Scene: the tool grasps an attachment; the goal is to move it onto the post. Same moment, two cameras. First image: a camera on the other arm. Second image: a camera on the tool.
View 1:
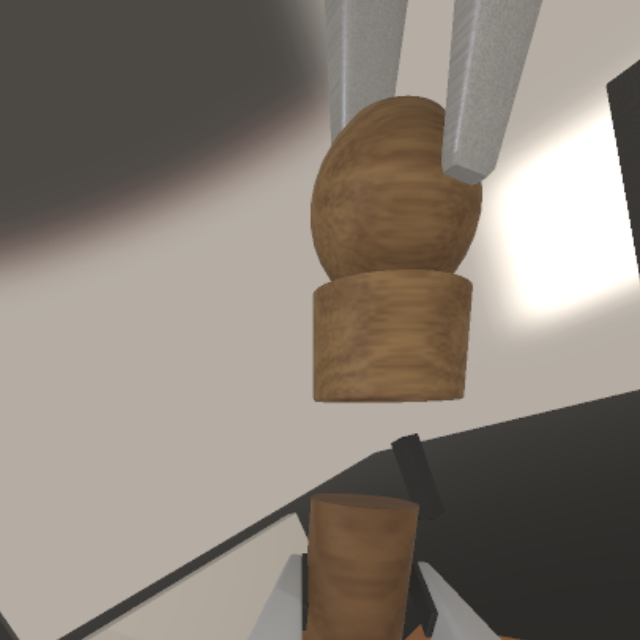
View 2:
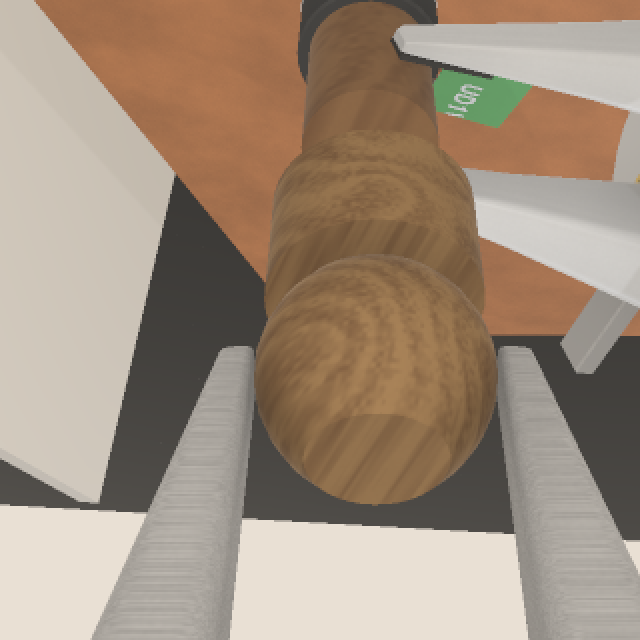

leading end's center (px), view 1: (386, 400)
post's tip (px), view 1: (364, 500)
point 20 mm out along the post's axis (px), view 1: (373, 408)
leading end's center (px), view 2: (373, 209)
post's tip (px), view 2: (370, 150)
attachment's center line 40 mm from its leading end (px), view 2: (376, 407)
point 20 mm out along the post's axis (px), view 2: (371, 216)
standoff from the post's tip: 22.0 mm
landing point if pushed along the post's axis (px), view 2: (372, 136)
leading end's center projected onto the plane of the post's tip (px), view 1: (375, 500)
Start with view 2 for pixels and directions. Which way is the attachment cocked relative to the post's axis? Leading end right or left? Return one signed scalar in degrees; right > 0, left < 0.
0.0
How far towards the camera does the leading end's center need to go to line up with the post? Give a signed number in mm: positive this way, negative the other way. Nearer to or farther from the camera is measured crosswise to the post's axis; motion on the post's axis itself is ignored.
-2.7
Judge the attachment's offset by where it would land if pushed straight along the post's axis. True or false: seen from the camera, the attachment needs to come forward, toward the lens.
False
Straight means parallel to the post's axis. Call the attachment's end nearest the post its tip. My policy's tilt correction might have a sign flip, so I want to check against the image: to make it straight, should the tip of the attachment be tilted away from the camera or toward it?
The tip should be tilted away from the camera.
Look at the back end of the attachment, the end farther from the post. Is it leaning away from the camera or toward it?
Away
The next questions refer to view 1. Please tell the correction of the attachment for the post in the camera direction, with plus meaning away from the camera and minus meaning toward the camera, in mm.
-1.2 mm
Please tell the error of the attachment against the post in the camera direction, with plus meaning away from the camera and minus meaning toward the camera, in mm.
+1.2 mm
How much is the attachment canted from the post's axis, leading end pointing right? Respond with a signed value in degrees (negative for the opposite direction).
+4.2
